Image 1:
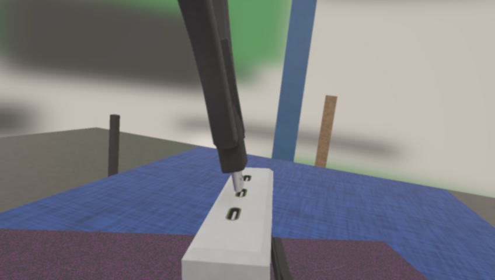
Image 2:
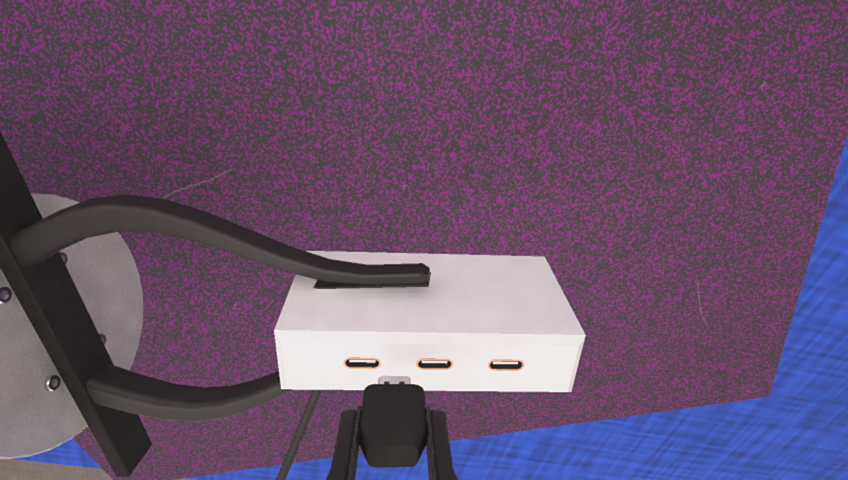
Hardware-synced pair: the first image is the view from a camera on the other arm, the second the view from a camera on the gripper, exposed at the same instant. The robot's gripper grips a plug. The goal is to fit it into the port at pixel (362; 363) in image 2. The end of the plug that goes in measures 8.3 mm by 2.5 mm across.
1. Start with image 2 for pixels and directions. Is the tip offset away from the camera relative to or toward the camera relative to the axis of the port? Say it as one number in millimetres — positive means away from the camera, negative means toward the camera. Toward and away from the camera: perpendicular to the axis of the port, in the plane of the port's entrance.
0

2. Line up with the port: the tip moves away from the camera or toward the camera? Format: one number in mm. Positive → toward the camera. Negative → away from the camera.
0
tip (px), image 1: [239, 188]
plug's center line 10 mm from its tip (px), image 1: [234, 158]
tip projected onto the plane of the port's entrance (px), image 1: [239, 203]
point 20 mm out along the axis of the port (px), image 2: [354, 425]
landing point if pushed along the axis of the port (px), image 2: [394, 365]

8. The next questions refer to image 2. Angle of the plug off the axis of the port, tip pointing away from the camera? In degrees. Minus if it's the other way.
11

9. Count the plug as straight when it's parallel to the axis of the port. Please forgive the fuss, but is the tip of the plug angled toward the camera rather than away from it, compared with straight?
No
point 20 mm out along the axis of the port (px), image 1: [234, 147]
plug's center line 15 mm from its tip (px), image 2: [393, 417]
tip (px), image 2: [394, 379]
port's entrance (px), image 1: [233, 213]
